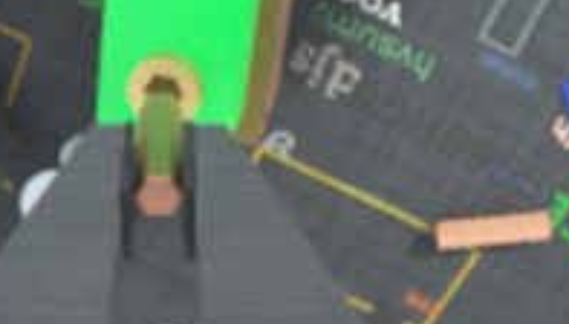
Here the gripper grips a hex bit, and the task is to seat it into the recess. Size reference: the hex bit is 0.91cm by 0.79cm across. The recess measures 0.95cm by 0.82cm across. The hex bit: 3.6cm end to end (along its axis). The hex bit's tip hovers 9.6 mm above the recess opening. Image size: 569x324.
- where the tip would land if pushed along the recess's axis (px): x=171, y=92

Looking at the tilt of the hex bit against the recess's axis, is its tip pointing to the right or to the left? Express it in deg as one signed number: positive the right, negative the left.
-13

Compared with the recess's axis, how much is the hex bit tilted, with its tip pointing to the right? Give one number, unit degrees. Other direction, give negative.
-13
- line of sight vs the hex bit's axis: 25°

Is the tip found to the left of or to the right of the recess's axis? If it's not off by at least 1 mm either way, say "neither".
right

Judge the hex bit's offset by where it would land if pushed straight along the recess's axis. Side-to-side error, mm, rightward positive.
2 mm
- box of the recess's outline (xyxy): [143, 74, 183, 111]
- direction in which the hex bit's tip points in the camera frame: [0.00, -0.49, 0.87]

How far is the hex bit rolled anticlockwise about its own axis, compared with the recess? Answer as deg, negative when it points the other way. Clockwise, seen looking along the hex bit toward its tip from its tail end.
6

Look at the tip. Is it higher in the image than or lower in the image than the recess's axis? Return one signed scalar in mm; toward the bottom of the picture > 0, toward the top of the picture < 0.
0

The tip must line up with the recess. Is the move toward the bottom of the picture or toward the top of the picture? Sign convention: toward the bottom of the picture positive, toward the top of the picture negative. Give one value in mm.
0
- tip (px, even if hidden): x=161, y=108

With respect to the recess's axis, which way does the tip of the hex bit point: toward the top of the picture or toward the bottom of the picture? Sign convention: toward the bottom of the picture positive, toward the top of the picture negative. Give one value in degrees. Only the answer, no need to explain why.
-2
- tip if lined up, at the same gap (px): x=152, y=109
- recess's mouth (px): x=163, y=93
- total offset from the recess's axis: 2 mm
